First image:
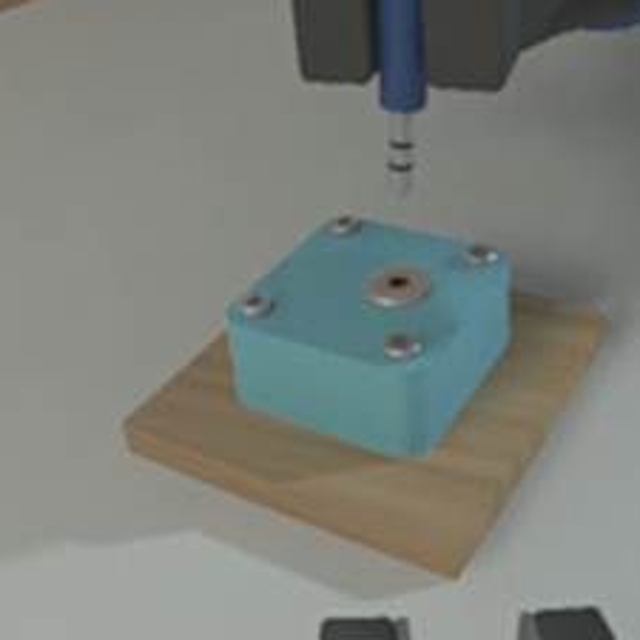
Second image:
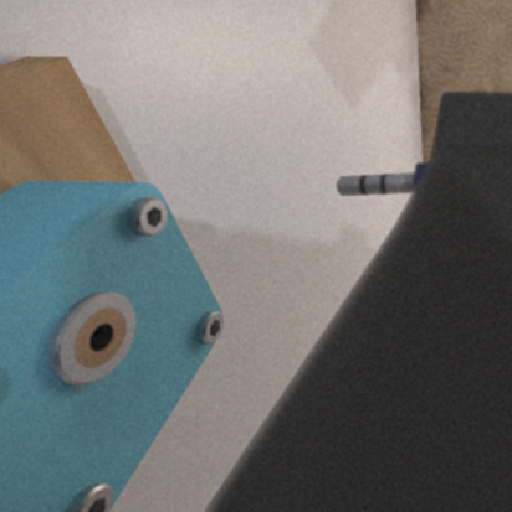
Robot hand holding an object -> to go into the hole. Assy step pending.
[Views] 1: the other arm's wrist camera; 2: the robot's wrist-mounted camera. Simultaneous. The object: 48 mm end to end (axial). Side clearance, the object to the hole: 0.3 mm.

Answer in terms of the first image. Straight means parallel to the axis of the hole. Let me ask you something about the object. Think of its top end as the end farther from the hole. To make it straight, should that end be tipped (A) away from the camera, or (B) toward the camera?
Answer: A
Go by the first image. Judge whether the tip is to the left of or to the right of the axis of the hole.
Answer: Right
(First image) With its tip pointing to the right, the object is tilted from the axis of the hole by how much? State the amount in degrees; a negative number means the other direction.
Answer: -5
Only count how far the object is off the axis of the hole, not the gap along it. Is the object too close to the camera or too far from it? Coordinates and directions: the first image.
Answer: Too close
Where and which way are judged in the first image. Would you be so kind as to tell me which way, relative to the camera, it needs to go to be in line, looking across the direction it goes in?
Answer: Away from the camera
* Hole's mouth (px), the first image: (398, 282)
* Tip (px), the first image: (400, 191)
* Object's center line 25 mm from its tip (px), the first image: (404, 28)
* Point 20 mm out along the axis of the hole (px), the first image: (392, 184)
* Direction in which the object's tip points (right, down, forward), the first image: [0.05, 0.82, 0.57]
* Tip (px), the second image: (339, 186)
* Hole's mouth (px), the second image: (101, 337)
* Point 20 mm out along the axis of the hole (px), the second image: (234, 340)
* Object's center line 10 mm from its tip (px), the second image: (396, 183)
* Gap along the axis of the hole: 3.1 cm
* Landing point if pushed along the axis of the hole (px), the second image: (158, 182)
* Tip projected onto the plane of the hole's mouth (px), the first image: (408, 365)
